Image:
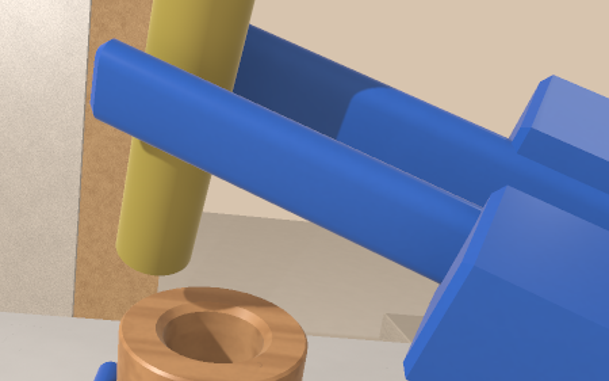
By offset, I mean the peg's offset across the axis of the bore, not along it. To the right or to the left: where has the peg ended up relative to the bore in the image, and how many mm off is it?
To the left, 9.5 mm
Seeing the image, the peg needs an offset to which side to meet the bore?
The right
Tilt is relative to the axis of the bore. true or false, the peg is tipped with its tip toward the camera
false
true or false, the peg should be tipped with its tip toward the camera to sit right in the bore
true
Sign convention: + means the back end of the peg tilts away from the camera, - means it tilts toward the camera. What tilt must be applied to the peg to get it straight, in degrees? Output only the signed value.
+17
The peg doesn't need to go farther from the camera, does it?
No, it doesn't.
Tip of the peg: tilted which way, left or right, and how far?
7° to the left
